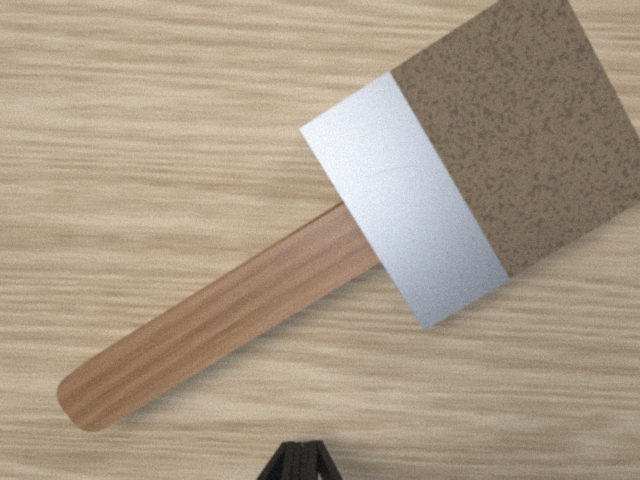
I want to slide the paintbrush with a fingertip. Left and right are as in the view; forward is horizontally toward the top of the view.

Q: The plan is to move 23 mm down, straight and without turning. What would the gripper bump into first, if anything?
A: The table

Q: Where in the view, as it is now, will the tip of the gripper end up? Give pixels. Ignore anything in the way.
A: [306, 411]
